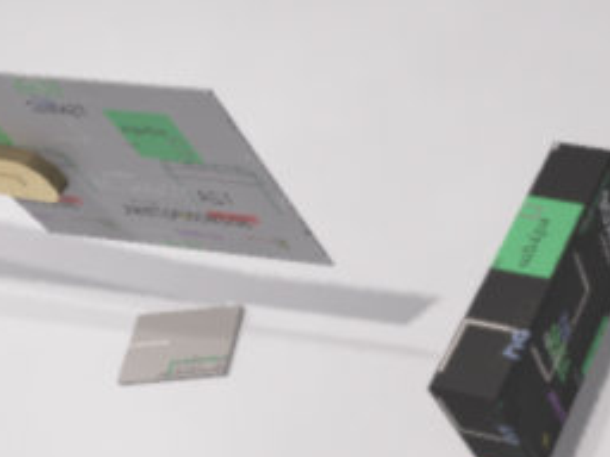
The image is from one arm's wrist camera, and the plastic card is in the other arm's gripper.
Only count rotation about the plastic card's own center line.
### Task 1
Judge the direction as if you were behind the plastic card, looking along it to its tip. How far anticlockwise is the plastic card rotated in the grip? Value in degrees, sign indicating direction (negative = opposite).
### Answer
-3
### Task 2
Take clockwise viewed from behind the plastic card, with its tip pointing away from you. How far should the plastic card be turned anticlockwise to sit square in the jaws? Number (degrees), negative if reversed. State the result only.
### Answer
3
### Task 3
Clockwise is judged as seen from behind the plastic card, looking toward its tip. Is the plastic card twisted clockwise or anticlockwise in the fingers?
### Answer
Clockwise
